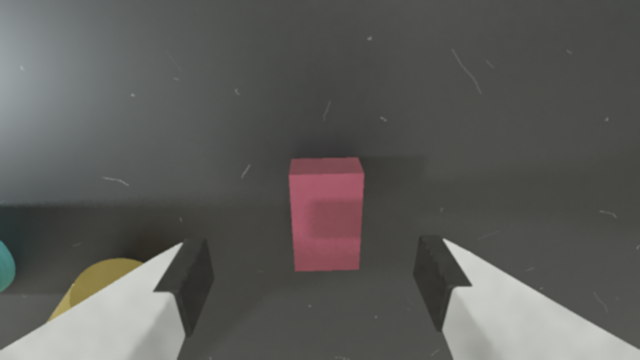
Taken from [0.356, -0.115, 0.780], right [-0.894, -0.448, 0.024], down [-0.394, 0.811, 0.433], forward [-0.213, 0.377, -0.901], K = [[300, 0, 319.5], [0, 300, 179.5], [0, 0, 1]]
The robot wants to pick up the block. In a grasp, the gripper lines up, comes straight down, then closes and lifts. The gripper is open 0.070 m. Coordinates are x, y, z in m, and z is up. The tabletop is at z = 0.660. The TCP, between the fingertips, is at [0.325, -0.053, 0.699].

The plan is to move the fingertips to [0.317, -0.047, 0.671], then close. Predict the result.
It's held firmly, and lifts cleanly.

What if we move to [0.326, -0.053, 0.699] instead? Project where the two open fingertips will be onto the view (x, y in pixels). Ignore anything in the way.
[207, 257] and [412, 254]

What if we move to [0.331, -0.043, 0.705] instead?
[178, 287] and [388, 284]

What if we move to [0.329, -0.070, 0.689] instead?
[222, 201] and [423, 199]

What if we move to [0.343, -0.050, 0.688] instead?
[170, 229] and [361, 226]
